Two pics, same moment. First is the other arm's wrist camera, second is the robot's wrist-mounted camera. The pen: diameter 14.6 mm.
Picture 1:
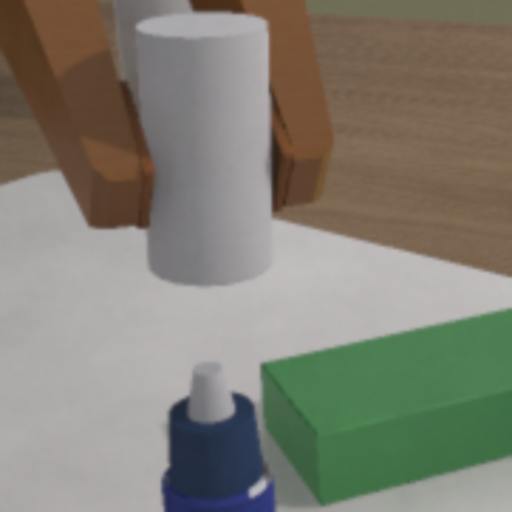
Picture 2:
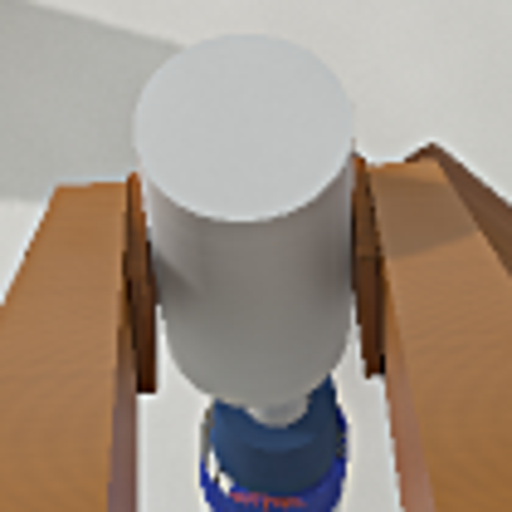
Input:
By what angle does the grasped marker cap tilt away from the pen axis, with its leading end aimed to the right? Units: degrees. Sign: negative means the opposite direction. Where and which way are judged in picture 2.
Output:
3
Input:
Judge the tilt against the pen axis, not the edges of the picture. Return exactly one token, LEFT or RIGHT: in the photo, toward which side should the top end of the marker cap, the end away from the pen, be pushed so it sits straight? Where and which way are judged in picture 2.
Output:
RIGHT
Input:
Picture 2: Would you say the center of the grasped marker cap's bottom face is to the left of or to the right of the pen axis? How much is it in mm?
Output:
2.3 mm left
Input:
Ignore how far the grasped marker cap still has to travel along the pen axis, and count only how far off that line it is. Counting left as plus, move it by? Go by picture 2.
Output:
-2.3 mm
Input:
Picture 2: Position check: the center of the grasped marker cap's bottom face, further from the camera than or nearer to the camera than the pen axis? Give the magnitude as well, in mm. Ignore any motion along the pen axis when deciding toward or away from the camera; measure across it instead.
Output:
3.1 mm nearer
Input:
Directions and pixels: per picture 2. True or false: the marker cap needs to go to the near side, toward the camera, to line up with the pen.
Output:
False
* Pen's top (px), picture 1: (207, 368)
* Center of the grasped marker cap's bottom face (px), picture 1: (210, 263)
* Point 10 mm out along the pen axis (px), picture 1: (202, 307)
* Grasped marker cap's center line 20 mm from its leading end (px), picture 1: (206, 134)
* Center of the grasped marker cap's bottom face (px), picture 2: (257, 323)
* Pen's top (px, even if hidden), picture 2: (277, 366)
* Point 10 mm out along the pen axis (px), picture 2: (280, 322)
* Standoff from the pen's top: 15.5 mm
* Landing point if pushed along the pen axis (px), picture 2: (255, 391)
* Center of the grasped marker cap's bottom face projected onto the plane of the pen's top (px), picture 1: (218, 357)
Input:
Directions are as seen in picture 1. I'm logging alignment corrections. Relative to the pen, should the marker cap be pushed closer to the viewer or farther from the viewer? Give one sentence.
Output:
It should be pushed closer to the viewer.
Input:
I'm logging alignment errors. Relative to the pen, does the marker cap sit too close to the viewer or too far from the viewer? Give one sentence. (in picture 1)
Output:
It sits too far from the viewer.
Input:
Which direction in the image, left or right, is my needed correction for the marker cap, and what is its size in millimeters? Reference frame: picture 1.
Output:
Left, 1.9 mm
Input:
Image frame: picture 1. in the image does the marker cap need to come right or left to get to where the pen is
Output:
left
